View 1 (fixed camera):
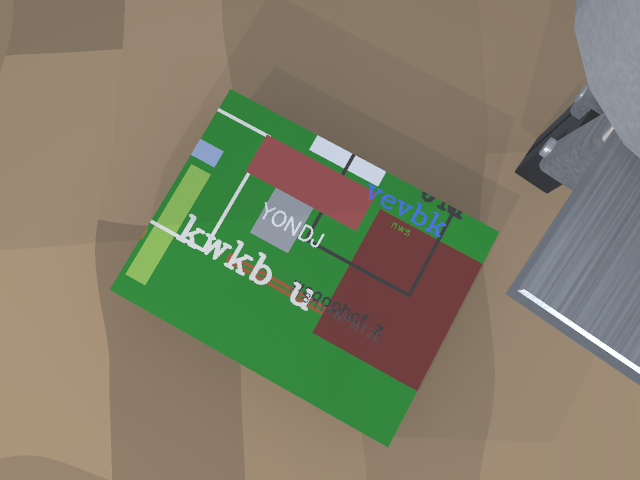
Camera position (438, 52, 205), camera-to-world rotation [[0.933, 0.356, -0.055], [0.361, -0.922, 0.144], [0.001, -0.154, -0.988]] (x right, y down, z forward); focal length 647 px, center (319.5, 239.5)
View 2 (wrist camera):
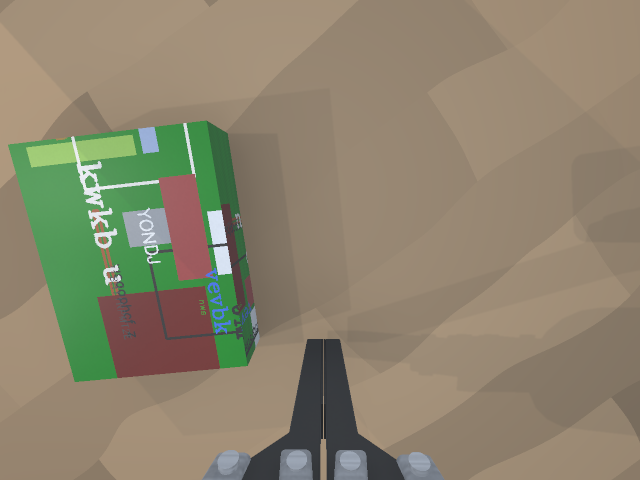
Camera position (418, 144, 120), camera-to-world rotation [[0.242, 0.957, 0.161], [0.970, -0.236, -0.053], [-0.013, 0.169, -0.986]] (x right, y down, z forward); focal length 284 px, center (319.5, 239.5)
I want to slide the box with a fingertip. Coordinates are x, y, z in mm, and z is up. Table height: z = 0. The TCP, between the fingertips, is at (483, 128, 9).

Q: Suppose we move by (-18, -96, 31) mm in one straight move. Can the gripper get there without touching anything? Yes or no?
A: No

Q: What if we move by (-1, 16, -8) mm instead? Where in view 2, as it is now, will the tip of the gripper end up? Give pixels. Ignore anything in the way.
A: (358, 331)
